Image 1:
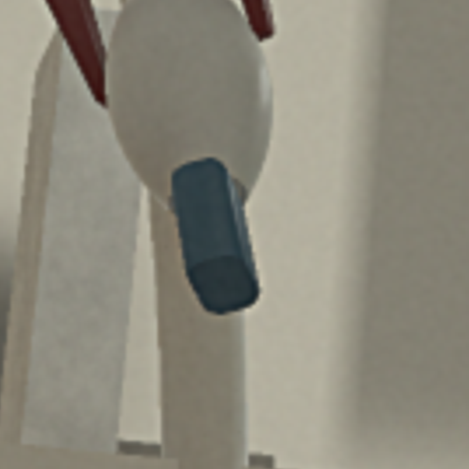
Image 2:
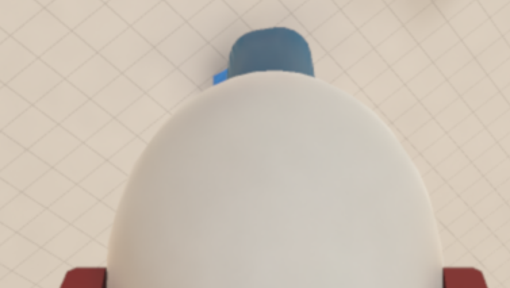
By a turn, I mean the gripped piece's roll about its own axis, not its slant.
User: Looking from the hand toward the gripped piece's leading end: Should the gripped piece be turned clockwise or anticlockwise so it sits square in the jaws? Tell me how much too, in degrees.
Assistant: 8° clockwise
